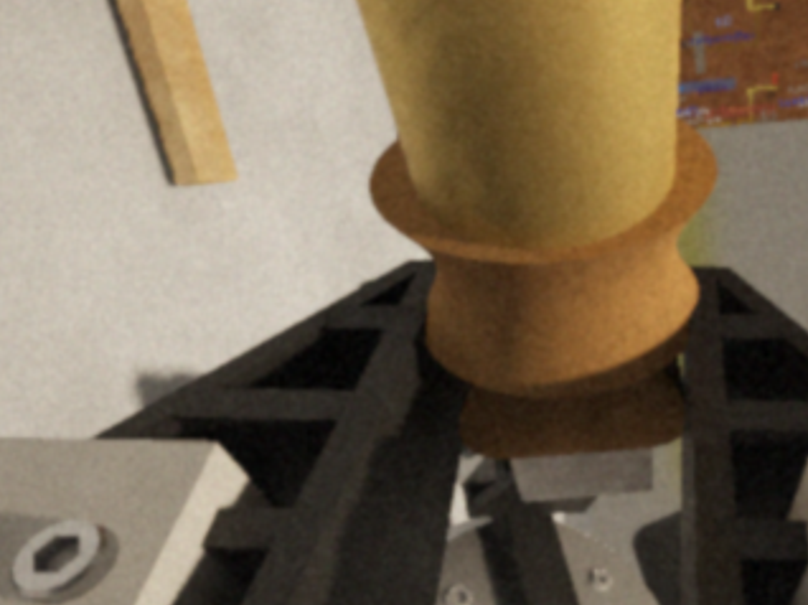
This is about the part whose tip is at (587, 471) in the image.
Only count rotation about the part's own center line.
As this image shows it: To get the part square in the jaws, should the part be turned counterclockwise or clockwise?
Clockwise
